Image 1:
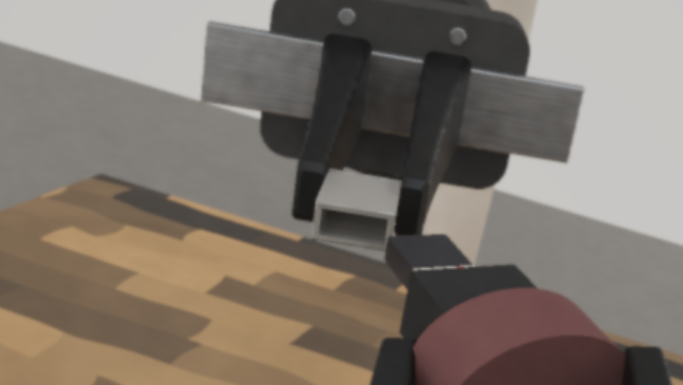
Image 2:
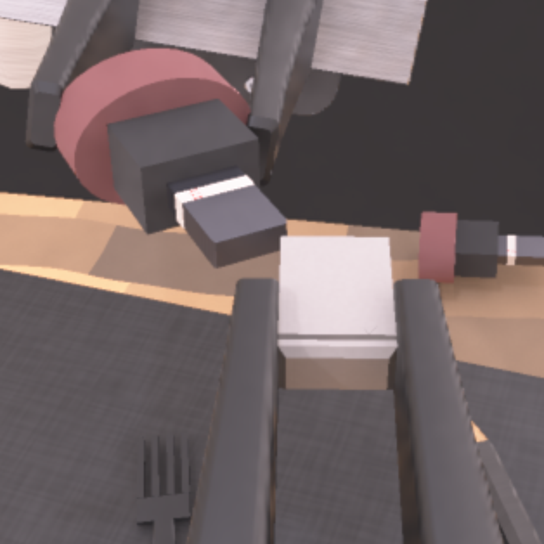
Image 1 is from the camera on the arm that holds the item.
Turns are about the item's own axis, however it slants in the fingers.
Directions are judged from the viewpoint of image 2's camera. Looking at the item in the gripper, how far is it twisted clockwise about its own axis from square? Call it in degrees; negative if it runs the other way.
-12

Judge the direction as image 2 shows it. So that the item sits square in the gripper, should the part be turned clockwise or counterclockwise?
clockwise

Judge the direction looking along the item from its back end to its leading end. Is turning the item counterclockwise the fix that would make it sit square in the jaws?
yes
